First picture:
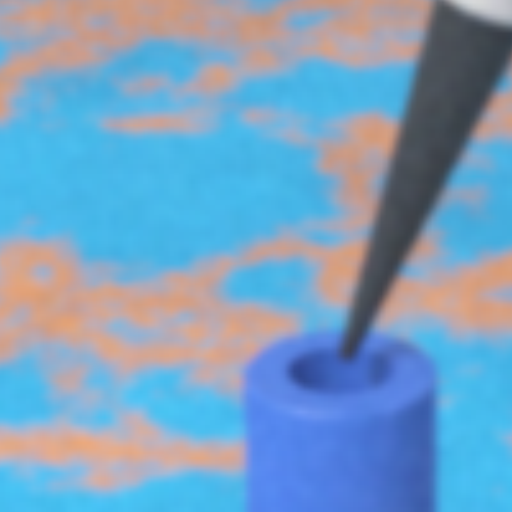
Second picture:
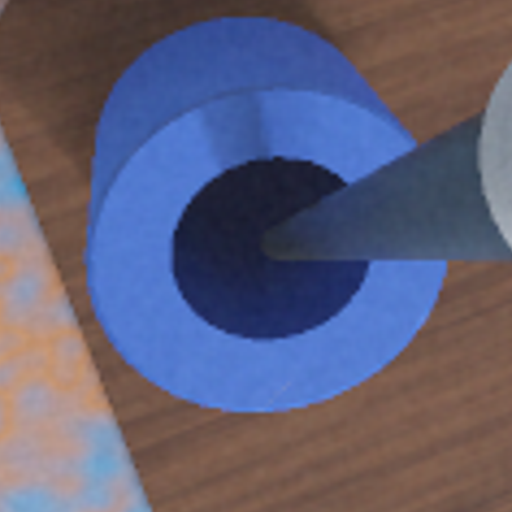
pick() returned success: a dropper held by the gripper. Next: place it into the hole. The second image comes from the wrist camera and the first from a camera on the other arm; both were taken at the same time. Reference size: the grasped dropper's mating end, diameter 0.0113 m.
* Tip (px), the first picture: (346, 356)
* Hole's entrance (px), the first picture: (340, 370)
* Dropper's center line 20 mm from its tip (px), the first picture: (400, 218)
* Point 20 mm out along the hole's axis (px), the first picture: (338, 211)
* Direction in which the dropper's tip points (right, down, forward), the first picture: [-0.26, 0.79, 0.56]
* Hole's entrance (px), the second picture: (273, 248)
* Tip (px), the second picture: (278, 242)
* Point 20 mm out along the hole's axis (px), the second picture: (290, 301)
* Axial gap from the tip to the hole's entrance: 1.8 mm
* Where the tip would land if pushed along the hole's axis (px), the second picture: (277, 238)
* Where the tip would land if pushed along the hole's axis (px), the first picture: (346, 370)
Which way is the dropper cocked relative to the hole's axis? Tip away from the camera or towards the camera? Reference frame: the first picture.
Away
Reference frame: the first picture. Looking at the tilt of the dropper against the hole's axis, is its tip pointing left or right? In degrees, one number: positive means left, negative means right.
18
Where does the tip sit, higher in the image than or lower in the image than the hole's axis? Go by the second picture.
Higher
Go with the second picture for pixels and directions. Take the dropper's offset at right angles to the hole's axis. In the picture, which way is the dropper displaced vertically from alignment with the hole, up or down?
Up
